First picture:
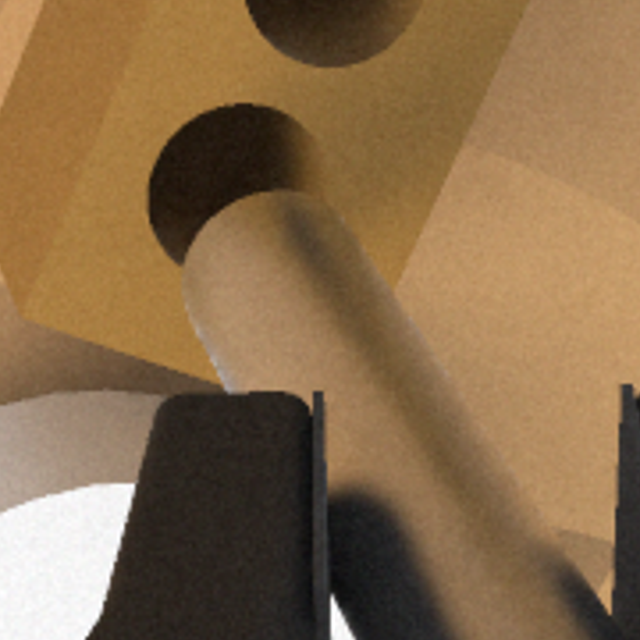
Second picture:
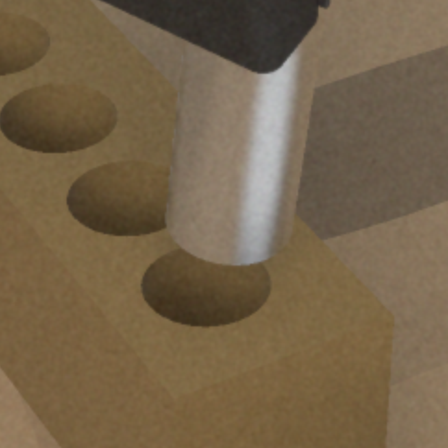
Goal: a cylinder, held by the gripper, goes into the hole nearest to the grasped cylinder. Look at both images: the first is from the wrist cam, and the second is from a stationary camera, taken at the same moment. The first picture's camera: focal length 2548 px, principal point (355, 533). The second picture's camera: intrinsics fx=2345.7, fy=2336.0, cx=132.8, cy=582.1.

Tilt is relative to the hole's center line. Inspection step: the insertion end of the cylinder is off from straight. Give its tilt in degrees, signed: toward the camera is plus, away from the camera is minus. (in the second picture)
-3°
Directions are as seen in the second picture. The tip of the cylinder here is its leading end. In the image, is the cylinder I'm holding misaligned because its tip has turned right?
No
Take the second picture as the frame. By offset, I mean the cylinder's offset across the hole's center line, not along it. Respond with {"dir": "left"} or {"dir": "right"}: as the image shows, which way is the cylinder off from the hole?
{"dir": "right"}
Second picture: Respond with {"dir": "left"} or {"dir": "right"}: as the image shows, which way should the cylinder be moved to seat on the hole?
{"dir": "left"}
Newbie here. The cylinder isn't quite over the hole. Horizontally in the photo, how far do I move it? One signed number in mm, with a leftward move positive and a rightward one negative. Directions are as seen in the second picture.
+2.6 mm
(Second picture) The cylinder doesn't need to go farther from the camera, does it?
Yes, it does.
